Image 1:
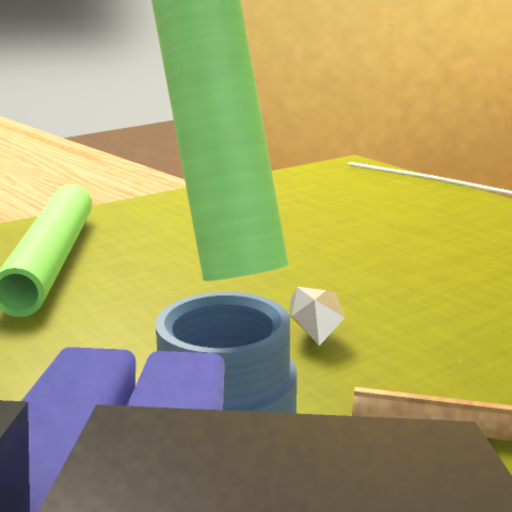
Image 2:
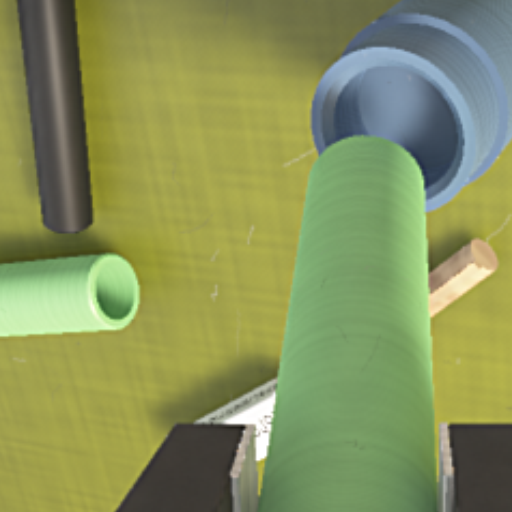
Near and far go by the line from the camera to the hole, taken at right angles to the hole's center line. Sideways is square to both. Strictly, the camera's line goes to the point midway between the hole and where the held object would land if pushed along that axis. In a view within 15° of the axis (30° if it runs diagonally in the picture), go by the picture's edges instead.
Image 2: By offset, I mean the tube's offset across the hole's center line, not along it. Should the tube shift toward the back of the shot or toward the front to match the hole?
Toward the front
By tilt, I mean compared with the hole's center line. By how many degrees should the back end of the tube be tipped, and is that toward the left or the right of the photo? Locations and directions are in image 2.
16°, toward the left.
